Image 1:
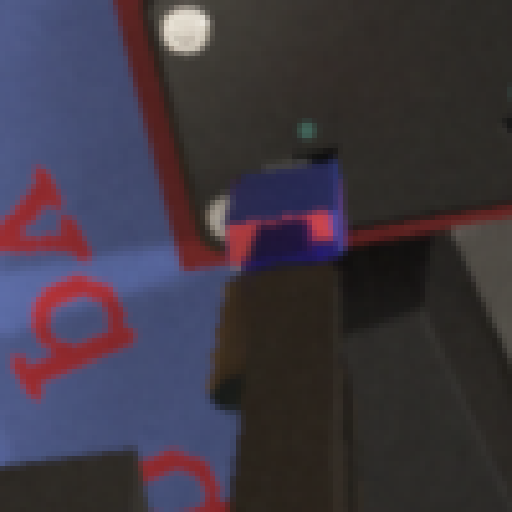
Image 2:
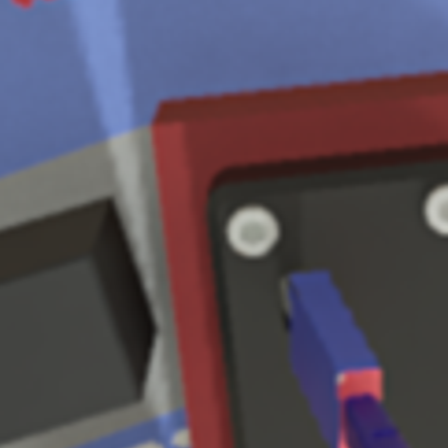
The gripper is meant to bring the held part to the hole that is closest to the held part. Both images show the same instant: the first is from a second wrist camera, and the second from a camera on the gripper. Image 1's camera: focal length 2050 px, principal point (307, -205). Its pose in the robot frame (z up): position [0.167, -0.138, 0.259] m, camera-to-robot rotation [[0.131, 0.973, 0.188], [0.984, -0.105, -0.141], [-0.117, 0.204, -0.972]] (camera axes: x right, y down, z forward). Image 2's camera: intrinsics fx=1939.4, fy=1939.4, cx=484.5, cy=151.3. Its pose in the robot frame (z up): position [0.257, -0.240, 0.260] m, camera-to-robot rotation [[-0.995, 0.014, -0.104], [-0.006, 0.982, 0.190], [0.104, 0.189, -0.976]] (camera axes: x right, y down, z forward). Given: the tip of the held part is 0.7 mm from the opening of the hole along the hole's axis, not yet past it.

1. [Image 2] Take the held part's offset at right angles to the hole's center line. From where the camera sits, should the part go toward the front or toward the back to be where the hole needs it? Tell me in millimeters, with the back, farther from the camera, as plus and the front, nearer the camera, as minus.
+3.3 mm
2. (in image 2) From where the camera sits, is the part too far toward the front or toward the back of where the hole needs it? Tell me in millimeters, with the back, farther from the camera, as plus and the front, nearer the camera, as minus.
-3.3 mm
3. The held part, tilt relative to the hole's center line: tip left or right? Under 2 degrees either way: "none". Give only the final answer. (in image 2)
Left
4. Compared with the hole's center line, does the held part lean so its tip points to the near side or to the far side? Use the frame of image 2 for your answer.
Near side
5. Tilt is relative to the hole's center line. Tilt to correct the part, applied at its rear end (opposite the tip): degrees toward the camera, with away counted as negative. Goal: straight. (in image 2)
8.4°
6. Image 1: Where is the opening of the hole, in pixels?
(315, 166)
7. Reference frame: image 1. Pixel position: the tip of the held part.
(288, 173)
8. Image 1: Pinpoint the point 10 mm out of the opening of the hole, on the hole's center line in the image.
(306, 199)
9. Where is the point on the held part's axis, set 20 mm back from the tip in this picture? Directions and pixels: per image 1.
(286, 208)
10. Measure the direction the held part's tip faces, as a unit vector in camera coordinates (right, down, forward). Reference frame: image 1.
[0.00, 0.00, 1.00]
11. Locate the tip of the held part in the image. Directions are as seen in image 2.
(293, 289)
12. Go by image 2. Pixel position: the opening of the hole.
(296, 314)
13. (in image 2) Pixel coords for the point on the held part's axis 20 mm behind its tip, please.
(328, 358)
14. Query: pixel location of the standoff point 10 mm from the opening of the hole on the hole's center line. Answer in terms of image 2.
(297, 337)
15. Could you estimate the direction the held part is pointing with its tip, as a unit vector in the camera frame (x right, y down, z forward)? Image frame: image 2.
[-0.28, -0.32, 0.90]
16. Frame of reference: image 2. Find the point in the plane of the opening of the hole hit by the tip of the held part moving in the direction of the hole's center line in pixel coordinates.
(293, 287)
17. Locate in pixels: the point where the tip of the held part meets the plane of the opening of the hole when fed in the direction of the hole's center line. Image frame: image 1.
(288, 170)
